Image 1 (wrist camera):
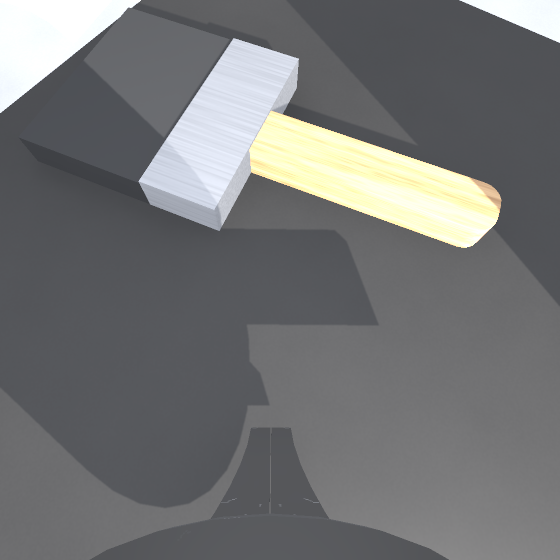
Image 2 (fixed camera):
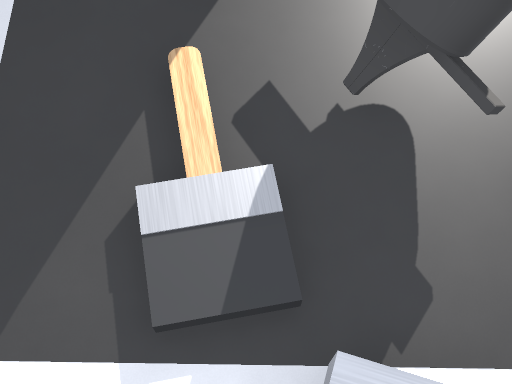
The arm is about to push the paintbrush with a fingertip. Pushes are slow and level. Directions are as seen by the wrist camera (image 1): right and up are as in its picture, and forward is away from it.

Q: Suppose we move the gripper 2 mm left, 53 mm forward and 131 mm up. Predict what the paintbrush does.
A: It slides, and turns counterclockwise by about 45° (seen from above).

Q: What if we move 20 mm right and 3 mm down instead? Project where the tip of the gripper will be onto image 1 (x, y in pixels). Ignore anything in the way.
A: (348, 444)

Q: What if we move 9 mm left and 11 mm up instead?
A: (235, 389)

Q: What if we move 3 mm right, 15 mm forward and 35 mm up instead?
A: (282, 293)

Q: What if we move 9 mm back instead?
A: (270, 448)
